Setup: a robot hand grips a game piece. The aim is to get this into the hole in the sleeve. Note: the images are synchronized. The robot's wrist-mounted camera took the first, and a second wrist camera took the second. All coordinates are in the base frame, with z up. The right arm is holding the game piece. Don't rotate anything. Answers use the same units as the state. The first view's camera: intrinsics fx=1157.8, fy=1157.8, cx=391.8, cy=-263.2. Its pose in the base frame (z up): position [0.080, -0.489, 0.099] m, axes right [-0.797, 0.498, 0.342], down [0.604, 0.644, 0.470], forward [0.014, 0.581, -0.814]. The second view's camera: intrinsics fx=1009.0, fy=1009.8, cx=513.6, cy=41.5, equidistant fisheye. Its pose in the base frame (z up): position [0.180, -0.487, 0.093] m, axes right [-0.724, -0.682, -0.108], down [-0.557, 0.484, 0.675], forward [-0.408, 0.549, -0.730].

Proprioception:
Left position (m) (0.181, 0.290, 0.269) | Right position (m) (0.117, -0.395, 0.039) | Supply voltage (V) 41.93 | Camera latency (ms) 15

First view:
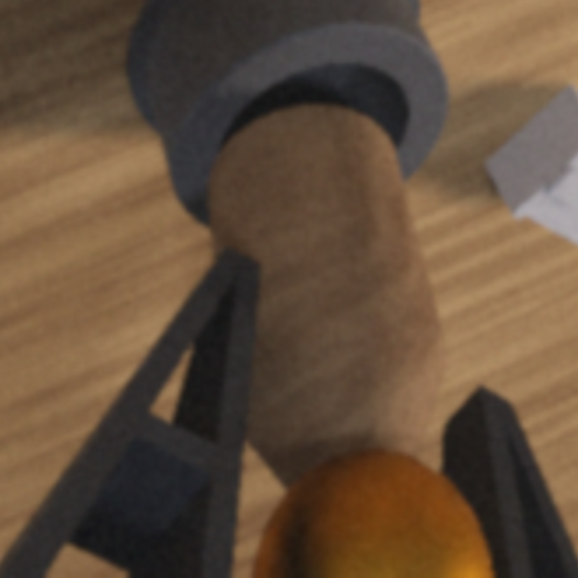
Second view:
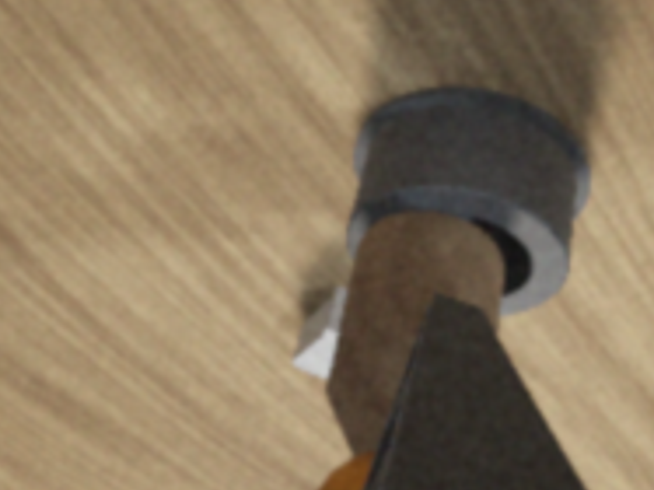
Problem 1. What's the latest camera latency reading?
15 ms
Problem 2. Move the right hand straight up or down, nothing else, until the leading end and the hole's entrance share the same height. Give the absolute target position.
(0.117, -0.395, 0.037)
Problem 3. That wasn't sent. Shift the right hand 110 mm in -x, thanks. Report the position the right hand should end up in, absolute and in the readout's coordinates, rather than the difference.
(0.007, -0.395, 0.039)
